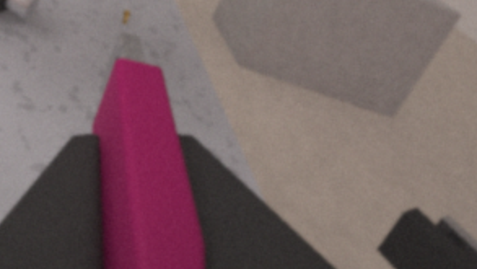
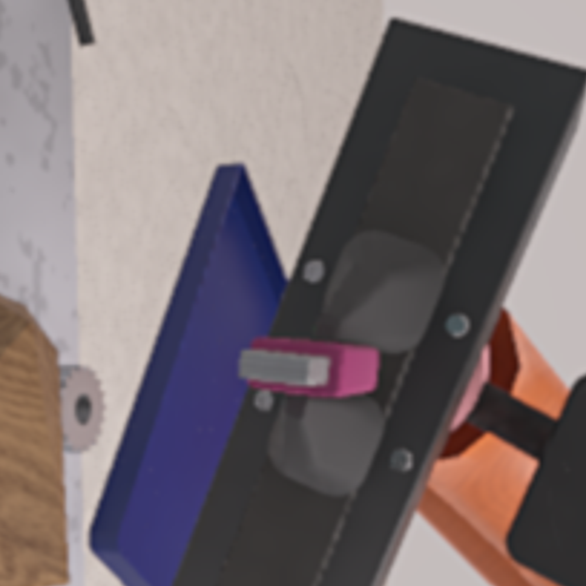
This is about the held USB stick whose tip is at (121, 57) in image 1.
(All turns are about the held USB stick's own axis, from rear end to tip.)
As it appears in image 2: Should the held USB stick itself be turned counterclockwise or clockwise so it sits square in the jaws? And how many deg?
Clockwise, 16°
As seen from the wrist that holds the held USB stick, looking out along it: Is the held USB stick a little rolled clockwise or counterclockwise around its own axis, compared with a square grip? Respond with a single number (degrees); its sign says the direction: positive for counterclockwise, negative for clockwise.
-16
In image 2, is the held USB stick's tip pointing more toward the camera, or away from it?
Toward
